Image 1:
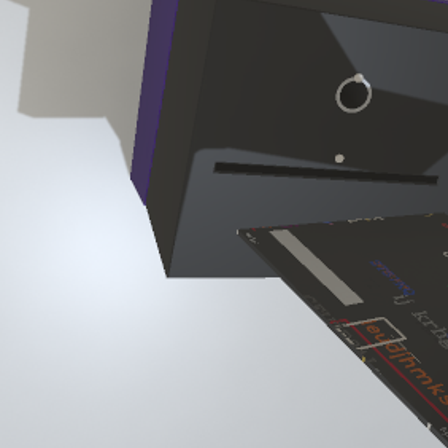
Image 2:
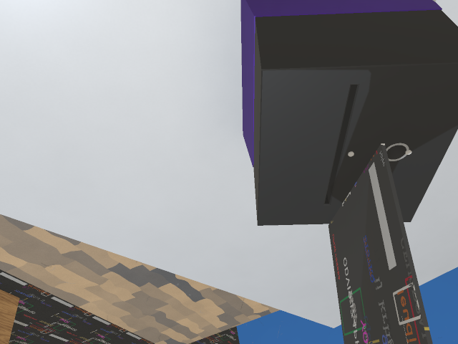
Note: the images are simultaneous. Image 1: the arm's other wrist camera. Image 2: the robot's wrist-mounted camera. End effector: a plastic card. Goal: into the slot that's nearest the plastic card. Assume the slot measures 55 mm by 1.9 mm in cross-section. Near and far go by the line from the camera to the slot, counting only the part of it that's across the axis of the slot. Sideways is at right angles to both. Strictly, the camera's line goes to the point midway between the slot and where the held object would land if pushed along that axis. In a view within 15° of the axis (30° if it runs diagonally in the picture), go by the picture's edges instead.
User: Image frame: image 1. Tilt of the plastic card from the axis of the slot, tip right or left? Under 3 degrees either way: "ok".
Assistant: Left
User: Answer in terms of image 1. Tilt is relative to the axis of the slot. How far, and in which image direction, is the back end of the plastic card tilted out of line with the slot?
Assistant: 10.4° to the right
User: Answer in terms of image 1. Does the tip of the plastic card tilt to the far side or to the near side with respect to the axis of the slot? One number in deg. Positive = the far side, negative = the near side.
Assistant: -11.6
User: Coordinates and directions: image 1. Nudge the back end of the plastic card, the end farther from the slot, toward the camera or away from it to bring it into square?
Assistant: Toward the camera
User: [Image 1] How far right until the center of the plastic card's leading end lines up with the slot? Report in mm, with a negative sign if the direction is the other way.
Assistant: 3.2
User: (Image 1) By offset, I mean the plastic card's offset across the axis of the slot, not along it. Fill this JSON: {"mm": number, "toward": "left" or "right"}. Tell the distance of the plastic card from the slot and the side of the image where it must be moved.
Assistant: {"mm": 3.2, "toward": "right"}
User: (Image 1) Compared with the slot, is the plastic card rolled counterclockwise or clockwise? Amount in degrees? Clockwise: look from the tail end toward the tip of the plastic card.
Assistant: 2.2 degrees clockwise
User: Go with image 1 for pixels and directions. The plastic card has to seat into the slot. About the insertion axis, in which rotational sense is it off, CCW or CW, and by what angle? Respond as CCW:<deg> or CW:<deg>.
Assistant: CW:2.2
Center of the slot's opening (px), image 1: (335, 174)
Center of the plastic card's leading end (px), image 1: (351, 221)
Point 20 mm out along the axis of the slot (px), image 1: (365, 214)
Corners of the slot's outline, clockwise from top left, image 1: (218, 163), (437, 177), (435, 184), (217, 171)
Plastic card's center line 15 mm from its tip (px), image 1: (393, 257)
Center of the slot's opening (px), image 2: (338, 154)
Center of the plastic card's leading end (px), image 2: (350, 192)
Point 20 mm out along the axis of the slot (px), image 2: (352, 197)
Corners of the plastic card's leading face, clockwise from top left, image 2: (378, 146), (382, 146), (331, 223), (329, 223)
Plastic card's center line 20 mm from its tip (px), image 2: (361, 257)
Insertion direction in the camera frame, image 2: [0.00, -0.71, 0.70]
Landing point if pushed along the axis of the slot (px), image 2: (336, 147)
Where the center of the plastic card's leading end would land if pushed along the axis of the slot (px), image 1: (320, 179)
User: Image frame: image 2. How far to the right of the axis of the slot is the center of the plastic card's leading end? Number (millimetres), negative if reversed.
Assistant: -0.1
